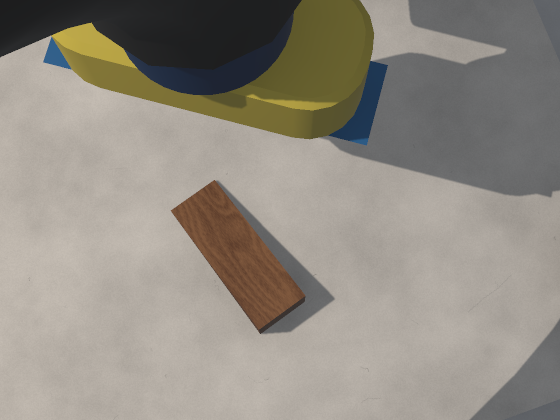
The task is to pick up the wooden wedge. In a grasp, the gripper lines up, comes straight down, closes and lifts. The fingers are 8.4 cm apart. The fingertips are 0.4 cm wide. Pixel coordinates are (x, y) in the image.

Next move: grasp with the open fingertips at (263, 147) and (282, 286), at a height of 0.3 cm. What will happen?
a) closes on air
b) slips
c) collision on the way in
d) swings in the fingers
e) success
c
